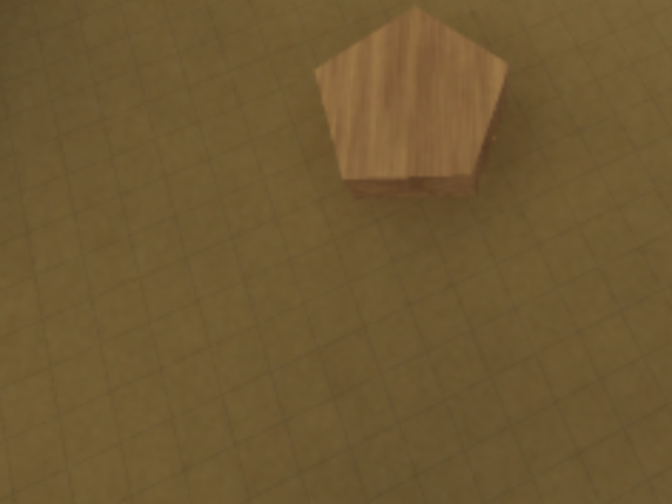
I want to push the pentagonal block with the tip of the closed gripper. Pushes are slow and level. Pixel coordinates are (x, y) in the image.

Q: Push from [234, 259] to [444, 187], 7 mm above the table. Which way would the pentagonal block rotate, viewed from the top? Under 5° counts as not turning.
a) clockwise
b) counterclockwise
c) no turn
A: b
